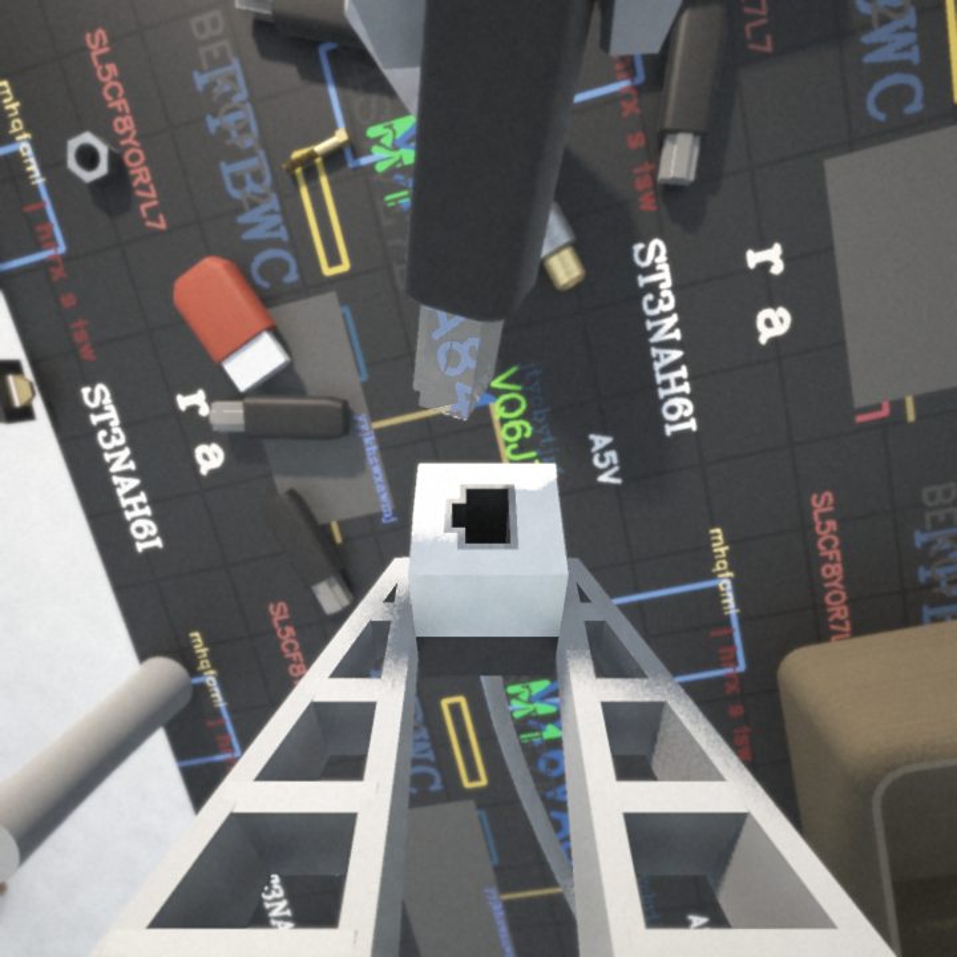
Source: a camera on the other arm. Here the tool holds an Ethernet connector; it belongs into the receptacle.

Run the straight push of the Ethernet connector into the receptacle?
Not yet. Swing the Ethernet connector's back end 8.6 degrees to the left and 3.7 degrees nearer to the camera, pivoting on its tip. Roll it 18.2 degrees anticlockwise, as seen from its back end. Shift the Ethernet connector 4 mm to the right and 3 mm nearer to the camera. Then slide it straight in.
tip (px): [457, 393]
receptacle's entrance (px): [487, 515]
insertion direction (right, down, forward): [0.00, 0.72, 0.70]
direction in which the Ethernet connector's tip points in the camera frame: [-0.15, 0.75, 0.64]
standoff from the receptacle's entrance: 21 mm
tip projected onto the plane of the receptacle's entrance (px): [460, 502]
